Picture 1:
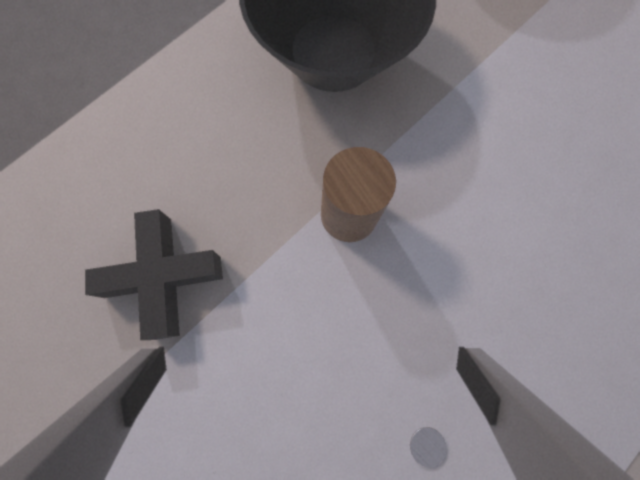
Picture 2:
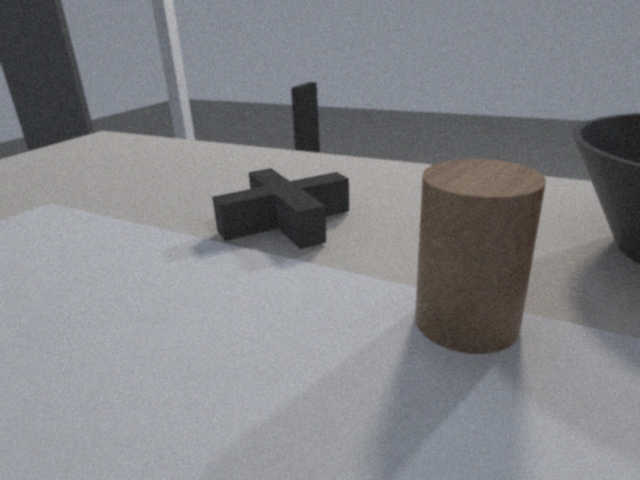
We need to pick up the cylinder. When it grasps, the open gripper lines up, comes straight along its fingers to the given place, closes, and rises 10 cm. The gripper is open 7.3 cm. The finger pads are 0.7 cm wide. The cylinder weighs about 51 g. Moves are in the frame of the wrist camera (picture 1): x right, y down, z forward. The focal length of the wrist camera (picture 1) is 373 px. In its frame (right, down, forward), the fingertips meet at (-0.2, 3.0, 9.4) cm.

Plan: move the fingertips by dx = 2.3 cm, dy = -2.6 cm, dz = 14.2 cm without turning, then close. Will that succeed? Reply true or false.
false
